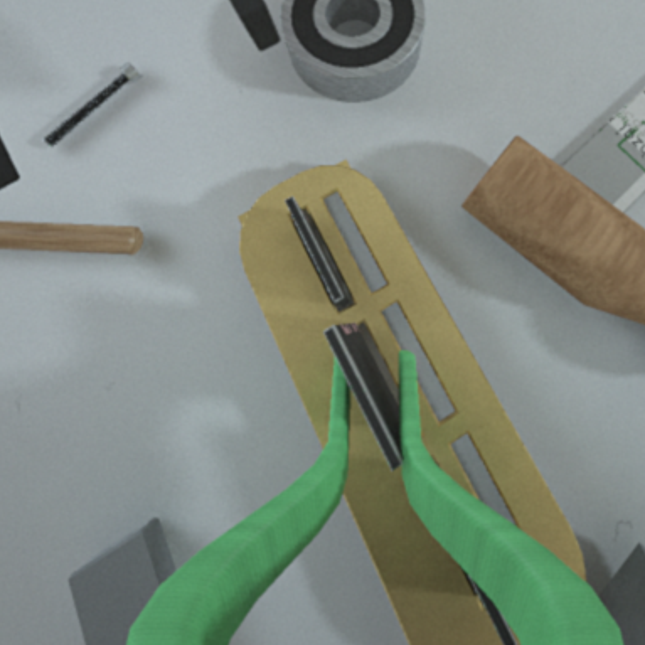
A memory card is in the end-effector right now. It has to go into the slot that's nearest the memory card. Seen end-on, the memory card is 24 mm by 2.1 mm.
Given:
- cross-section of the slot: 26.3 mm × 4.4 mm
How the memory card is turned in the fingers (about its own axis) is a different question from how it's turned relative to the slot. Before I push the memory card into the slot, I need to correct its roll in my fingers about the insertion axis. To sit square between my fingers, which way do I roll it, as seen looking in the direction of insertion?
Clockwise
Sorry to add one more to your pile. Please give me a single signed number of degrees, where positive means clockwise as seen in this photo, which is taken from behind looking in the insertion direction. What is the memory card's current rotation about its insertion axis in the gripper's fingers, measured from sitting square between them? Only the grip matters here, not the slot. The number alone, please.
-30
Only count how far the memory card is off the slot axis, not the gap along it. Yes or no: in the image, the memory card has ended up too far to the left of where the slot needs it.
Yes
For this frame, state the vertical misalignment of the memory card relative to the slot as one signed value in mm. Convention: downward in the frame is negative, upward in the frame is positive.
+1.4 mm
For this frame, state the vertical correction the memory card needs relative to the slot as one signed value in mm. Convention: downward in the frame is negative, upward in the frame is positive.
-1.4 mm
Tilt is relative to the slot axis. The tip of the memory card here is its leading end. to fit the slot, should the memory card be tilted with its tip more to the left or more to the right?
left
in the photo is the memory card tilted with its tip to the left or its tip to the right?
right
